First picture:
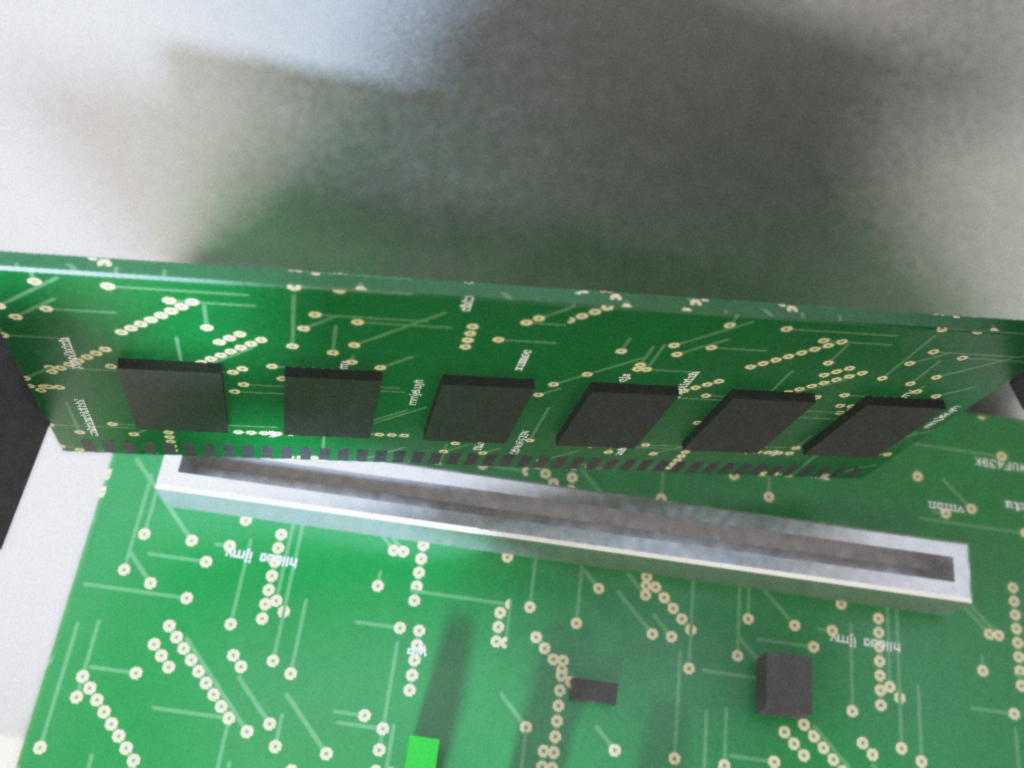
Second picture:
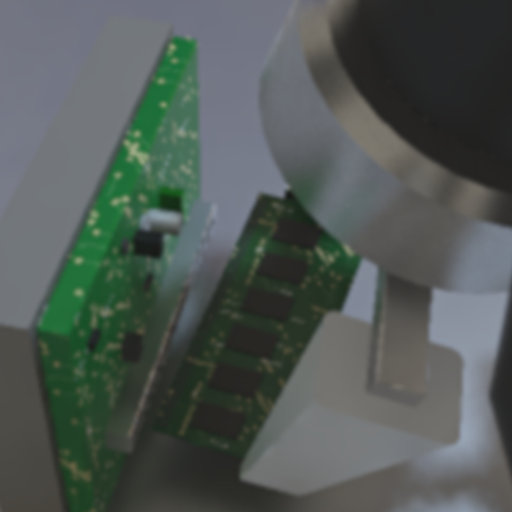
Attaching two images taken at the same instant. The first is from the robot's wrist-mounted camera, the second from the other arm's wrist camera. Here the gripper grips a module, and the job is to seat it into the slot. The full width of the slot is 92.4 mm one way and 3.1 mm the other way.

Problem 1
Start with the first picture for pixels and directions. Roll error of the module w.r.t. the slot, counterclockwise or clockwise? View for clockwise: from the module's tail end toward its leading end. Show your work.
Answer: Across its leading end, its midline runs from (87, 445) to (841, 472)
Matched to the slot, that would run from (100, 386) to (846, 527)
So it's rolled about 9° counterclockwise
Answer: Counterclockwise

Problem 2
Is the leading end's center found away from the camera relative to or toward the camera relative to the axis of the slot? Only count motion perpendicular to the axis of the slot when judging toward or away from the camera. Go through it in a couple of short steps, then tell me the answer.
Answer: The first picture: leading end at (490, 460), slot at (569, 515)
The second picture: leading end at (208, 304), slot at (177, 318)
Let g be the gap along the axis, d the offset away from the first picture's camera, and s the offset to the right in the first picture
s ≈ -10.4 mm
In the first picture it looks 2.5 mm out along the axis: 0.34 g + 0.93 d + 0.11 s = 2.5
In the second picture it looks 8.7 mm out along the axis: 0.98 g + 0.13 d - 0.15 s = 8.7
Solving: g = 7.1 mm, d = 1.3 mm
Answer: Away

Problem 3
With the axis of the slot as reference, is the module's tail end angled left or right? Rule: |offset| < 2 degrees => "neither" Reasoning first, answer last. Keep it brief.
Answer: Leading end at (490, 460)
30 mm back along its center line: (551, 343)
If it were straight, that would be at (509, 335)
The difference has a component of 42.8 px right
At about 11.38 px/mm, that's 42.8 / 11.38 = 3.8 mm
Its tail end leans asin(3.8 / 30) = 7° that way, so its leading end points left
Answer: Right

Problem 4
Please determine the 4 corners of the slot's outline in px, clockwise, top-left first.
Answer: (191, 448), (946, 555), (947, 581), (184, 473)

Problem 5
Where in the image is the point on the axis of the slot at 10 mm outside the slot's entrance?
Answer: (580, 486)

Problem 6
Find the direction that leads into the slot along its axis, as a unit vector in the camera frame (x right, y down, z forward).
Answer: [-0.07, 0.43, 0.90]

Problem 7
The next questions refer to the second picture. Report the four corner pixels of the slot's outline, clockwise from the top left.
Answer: (213, 213), (213, 221), (134, 440), (133, 433)

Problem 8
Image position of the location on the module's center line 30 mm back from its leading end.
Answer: (304, 329)

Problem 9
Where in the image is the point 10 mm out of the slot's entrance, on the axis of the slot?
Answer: (210, 323)

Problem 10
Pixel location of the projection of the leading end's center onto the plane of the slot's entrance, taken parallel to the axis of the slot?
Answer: (186, 300)

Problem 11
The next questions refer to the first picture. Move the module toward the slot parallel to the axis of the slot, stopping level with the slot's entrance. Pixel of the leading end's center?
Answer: (487, 481)
